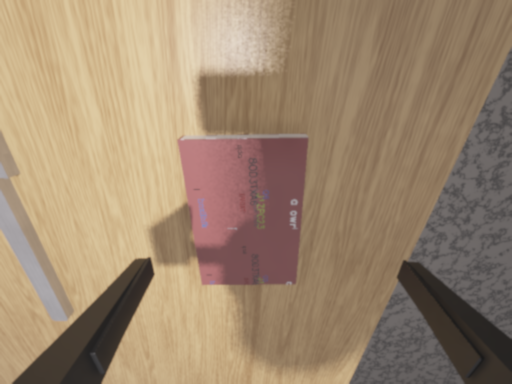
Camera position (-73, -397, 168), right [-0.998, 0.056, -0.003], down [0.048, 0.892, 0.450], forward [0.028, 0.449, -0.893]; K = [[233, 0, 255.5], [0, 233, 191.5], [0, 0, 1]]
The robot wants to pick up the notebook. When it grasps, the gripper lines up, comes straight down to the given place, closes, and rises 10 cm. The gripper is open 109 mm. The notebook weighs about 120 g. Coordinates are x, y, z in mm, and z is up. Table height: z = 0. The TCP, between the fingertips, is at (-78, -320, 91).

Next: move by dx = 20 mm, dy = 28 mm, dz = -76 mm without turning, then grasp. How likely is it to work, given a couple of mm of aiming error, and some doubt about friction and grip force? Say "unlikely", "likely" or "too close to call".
unlikely

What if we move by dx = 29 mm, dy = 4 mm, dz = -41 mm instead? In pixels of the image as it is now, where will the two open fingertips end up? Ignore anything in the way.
(134, 223) and (312, 226)

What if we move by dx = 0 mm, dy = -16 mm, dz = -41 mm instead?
(174, 191) and (366, 194)
